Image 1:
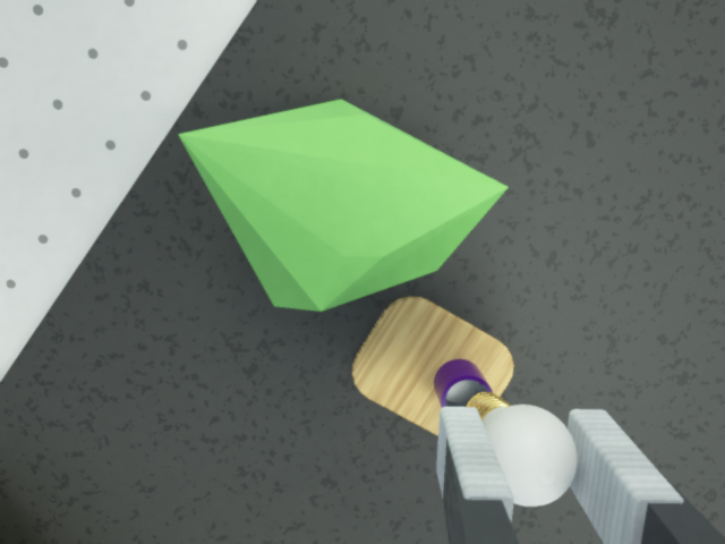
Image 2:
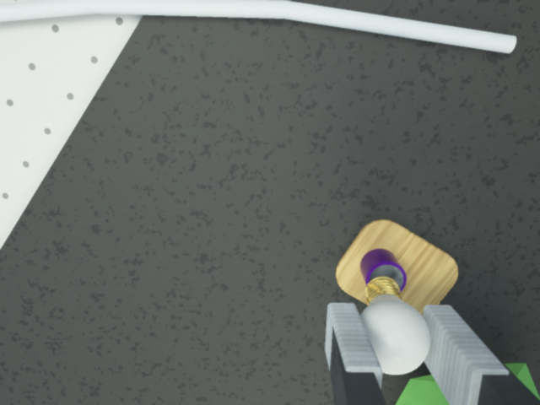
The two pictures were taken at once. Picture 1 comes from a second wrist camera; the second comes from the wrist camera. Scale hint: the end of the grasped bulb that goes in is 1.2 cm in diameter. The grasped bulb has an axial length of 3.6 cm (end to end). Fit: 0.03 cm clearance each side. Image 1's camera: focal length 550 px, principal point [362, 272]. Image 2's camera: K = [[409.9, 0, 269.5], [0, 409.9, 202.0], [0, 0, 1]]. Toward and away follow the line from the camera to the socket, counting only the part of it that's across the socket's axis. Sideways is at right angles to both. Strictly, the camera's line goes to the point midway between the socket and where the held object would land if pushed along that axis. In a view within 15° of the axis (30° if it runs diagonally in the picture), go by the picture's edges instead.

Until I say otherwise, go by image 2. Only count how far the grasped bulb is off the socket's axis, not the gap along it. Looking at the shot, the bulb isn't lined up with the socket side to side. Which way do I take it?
Right
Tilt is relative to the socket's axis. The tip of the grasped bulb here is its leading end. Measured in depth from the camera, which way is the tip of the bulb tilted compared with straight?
Toward the camera
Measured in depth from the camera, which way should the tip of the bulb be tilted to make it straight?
Away from the camera
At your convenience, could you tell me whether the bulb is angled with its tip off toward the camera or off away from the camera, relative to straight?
Toward
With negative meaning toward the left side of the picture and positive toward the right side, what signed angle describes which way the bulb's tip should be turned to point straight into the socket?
-8°
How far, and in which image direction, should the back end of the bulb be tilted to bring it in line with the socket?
8° to the right
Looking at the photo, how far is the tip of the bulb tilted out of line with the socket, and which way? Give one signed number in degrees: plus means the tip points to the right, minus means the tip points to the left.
8°
